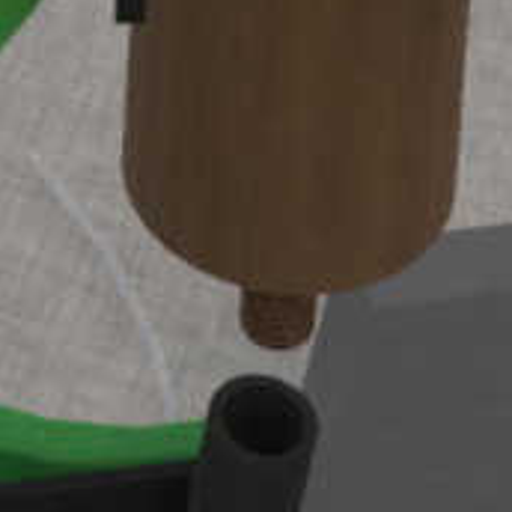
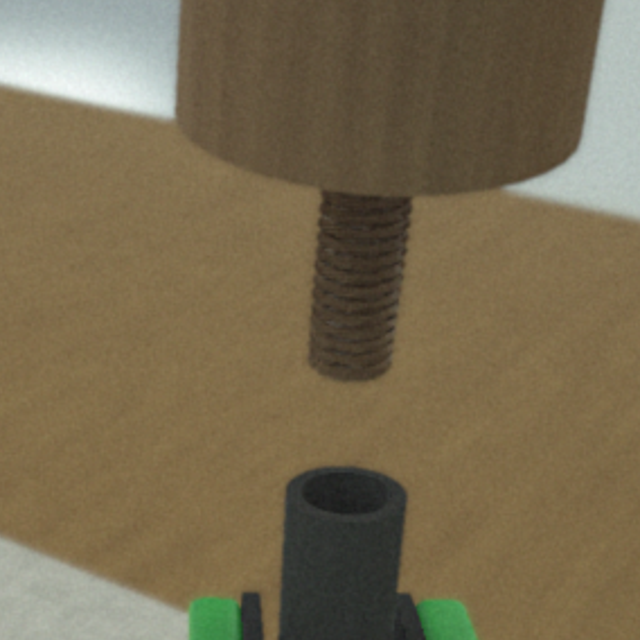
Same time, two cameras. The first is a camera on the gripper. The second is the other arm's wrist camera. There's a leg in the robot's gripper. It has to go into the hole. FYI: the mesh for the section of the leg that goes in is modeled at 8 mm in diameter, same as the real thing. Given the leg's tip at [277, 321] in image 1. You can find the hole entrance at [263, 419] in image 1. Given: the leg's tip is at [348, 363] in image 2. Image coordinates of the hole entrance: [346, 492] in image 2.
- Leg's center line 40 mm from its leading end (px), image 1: [297, 16]
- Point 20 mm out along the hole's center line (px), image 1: [295, 277]
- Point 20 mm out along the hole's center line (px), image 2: [361, 290]
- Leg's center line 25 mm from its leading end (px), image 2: [379, 79]
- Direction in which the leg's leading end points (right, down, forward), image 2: [-0.02, 0.76, 0.65]
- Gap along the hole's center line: 13.4 mm
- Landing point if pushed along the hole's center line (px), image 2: [339, 495]
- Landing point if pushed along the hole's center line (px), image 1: [256, 415]
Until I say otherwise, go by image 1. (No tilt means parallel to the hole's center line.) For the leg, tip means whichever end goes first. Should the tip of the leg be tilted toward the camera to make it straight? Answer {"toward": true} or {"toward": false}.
{"toward": true}
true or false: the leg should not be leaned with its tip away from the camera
true
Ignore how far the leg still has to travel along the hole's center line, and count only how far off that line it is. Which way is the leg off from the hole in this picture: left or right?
left
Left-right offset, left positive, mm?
0.8 mm
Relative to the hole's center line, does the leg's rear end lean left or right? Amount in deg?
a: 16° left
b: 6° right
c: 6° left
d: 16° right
c
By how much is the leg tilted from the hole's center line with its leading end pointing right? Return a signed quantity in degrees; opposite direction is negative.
+6
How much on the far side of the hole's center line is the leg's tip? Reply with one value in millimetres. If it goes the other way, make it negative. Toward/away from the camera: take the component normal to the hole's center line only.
+0.4
